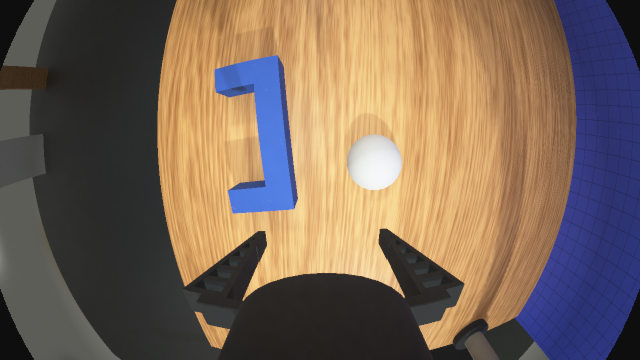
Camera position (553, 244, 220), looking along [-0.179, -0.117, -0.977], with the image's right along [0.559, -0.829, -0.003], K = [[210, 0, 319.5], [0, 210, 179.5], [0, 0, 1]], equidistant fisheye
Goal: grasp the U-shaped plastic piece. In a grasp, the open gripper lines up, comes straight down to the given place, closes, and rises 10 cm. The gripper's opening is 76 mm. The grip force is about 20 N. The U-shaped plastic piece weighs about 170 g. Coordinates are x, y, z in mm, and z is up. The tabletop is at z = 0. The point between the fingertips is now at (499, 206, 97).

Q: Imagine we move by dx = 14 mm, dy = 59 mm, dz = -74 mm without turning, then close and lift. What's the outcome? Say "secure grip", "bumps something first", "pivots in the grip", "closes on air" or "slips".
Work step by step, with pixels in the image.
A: Open fingertips: (241, 159) and (318, 157)
Their height above the table: 22 mm
Way in: clear.
The fingers overlap it by 12 mm from their tips.
Width at the pads: 24 mm
Once gripped, the pads press on it about 5° from head-on.
Weight: about 170 g
Center of mass: (264, 134), 26 mm horizontally from the middle of where it's gripped
The pads can hold that.
Answer: secure grip
